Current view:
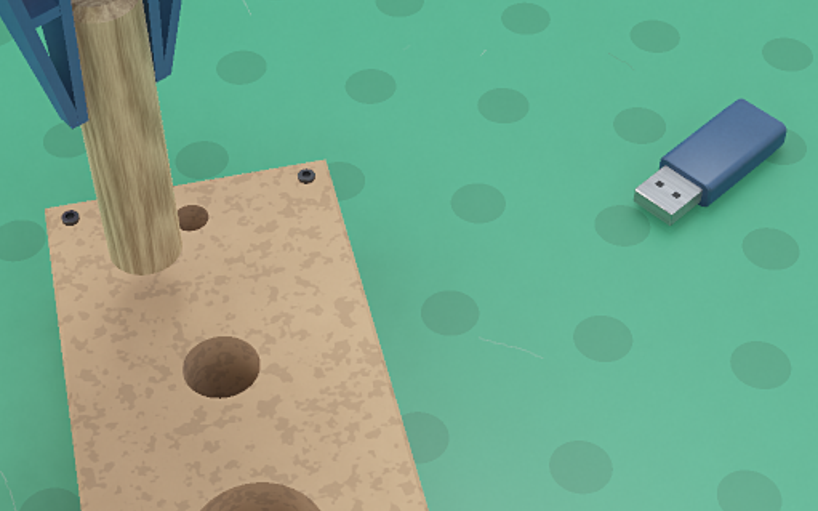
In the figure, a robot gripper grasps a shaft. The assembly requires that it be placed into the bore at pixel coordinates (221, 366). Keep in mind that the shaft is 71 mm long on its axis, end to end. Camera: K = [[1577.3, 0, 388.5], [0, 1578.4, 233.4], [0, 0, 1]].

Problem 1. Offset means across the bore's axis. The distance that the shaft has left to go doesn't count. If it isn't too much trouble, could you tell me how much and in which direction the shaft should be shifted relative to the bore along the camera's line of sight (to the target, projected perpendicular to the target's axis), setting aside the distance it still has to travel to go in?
23.6 mm toward the camera
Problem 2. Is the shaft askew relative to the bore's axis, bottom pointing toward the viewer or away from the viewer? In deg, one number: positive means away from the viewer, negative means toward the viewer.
0
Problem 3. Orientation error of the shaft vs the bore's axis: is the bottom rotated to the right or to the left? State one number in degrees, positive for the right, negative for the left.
0
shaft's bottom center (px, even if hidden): (146, 253)
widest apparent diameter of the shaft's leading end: 54 px
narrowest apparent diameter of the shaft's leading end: 40 px
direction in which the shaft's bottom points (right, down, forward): [0.01, 0.67, 0.74]
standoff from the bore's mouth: 11.7 mm
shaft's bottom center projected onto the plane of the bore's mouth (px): (153, 289)
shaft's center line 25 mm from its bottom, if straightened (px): (130, 169)
